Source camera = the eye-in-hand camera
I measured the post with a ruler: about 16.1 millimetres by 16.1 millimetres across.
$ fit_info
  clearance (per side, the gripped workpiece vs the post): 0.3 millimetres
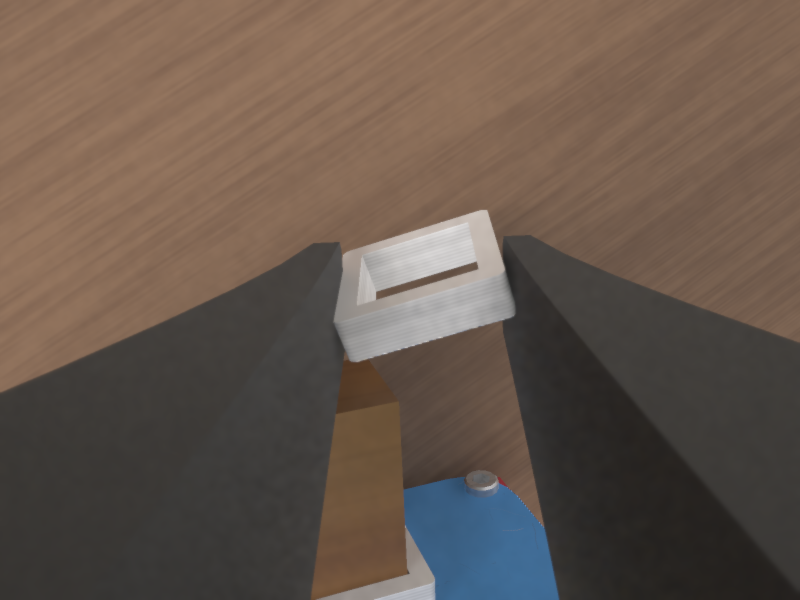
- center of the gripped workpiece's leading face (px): x=429, y=300
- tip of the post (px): x=329, y=387
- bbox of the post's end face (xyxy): [265, 356, 399, 424]
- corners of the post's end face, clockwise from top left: x=265, y=374, x=366, y=356, x=399, y=401, x=285, y=424
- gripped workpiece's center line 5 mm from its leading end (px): x=418, y=271
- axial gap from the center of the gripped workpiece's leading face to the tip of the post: 1.20 cm
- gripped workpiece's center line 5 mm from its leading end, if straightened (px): x=428, y=268
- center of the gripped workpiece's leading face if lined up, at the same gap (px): x=322, y=311
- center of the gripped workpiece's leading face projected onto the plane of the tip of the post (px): x=431, y=375

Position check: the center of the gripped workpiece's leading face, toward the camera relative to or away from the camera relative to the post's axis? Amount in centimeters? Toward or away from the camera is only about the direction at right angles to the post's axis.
away, 0.18 cm

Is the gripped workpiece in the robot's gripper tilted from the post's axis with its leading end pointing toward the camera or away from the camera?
away

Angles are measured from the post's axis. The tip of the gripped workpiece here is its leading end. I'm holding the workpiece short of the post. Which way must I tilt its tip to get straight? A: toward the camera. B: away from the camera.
A

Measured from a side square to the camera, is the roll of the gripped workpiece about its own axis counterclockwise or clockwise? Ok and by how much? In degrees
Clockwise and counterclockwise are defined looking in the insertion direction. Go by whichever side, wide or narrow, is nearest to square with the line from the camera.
clockwise, 7°

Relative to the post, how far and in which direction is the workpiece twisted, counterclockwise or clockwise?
It's twisted 20° clockwise.
